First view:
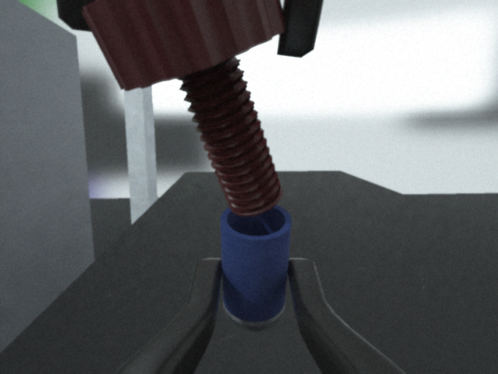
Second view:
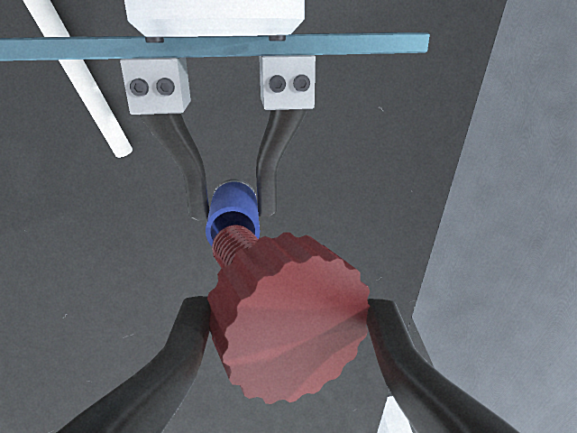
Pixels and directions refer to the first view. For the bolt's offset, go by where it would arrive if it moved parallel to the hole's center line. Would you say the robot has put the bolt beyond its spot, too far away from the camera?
Yes
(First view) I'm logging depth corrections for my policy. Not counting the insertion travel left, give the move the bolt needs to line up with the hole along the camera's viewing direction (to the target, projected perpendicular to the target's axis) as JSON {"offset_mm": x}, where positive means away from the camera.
{"offset_mm": -3.4}
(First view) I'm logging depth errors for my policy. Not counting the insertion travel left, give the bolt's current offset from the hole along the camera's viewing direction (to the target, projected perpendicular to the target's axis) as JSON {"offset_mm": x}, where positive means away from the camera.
{"offset_mm": 3.4}
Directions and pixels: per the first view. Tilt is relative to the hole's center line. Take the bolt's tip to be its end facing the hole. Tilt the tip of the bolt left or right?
Left
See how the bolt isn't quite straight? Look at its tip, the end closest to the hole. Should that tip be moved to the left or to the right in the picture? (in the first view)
Left
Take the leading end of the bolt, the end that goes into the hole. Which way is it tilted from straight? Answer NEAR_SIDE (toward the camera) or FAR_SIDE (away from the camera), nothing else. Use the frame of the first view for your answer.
FAR_SIDE
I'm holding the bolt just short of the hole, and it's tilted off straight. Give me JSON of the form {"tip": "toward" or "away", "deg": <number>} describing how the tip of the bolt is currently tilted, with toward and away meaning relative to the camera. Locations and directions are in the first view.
{"tip": "away", "deg": 4}
